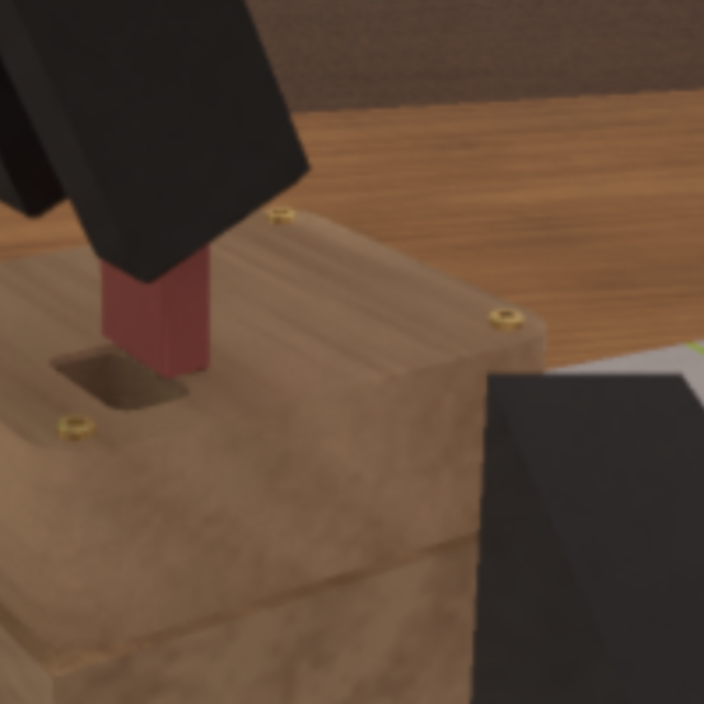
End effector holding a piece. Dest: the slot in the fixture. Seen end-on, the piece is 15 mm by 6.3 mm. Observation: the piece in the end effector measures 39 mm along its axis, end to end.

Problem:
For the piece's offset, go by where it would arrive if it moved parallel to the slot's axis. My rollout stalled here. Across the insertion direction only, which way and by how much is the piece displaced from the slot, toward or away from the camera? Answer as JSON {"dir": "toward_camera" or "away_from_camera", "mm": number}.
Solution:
{"dir": "away_from_camera", "mm": 2}
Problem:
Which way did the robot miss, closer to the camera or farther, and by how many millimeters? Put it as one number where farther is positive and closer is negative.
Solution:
+2 mm
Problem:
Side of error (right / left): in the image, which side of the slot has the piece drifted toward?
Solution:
Right
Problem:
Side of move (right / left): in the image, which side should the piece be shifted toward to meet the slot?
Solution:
Left
